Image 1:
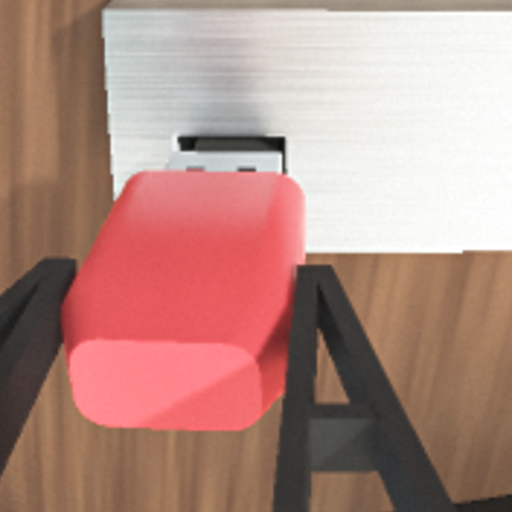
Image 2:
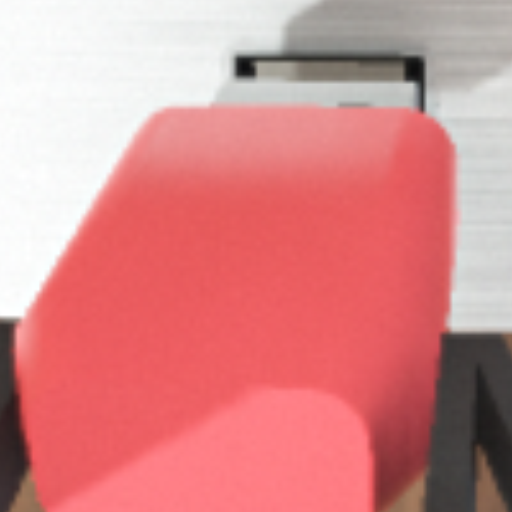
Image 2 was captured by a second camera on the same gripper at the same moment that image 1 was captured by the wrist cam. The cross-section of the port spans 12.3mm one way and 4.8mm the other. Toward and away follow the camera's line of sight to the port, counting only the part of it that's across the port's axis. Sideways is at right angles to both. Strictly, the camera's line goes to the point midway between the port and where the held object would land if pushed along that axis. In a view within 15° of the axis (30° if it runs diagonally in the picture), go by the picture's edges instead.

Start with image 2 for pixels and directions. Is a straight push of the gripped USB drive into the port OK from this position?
Yes. It's lined up and straight, so guide it straight in.
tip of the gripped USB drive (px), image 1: [227, 171]
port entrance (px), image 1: [232, 155]
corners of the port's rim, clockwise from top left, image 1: [177, 134], [286, 136], [287, 175], [179, 174]
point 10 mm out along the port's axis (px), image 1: [222, 189]
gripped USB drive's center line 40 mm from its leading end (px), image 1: [170, 367]
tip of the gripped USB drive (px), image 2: [320, 114]
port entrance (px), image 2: [328, 89]
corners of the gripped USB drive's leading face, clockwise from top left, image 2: [221, 78], [418, 80], [419, 150], [225, 147]
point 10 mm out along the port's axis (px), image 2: [309, 145]
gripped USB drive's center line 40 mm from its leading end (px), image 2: [209, 436]
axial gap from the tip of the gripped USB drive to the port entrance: 5 mm
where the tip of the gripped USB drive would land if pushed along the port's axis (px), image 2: [329, 89]
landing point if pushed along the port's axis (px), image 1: [232, 155]

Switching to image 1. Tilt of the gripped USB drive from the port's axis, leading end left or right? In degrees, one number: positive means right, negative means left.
0

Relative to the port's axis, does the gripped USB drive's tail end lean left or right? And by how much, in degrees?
0°
